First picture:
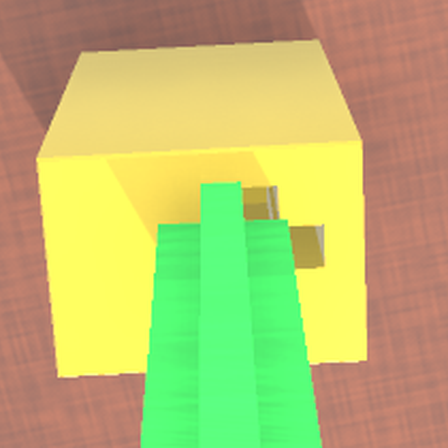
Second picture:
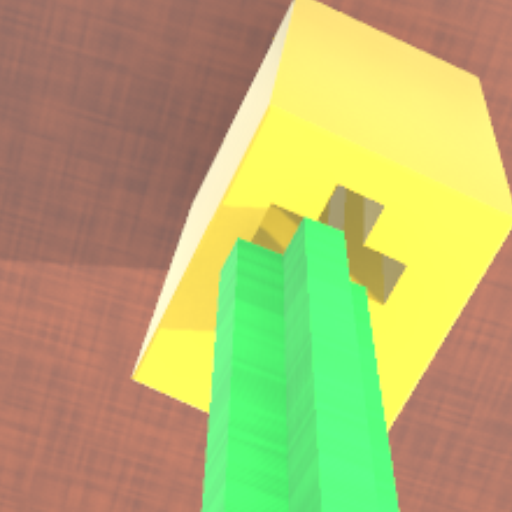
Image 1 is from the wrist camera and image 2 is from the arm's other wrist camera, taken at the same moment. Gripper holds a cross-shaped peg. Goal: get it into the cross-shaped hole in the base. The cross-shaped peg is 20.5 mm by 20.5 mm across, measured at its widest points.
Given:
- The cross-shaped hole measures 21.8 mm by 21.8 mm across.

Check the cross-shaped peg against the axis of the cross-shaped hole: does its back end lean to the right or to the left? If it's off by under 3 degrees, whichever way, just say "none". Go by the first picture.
none
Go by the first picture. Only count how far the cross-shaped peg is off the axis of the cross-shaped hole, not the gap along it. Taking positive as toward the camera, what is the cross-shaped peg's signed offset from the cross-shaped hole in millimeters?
+3.2 mm
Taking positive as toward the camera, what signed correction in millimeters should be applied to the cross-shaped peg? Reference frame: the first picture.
-3.2 mm
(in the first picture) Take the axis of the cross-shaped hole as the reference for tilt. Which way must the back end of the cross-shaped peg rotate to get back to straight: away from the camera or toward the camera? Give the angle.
Toward the camera, 7°
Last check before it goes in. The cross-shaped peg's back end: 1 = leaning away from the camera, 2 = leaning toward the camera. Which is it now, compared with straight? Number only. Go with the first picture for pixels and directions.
1
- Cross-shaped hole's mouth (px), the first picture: x=256, y=249
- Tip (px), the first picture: x=223, y=238
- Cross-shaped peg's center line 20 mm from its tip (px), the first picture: x=226, y=328
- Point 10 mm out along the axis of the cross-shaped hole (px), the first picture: x=260, y=285
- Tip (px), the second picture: x=293, y=279
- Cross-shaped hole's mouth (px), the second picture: x=328, y=254
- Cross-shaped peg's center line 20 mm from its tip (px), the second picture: x=297, y=379
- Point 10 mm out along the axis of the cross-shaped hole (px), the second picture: x=325, y=295
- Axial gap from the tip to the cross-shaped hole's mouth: 1.4 mm
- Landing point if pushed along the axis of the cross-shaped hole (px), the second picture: x=294, y=274
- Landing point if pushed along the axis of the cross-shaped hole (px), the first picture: x=223, y=234
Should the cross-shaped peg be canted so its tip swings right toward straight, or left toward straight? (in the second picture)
Right
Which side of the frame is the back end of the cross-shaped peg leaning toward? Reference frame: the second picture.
Right
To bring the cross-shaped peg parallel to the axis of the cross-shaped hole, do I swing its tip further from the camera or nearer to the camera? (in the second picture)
Further
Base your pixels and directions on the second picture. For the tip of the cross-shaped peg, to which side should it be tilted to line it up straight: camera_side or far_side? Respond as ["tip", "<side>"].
["tip", "far_side"]
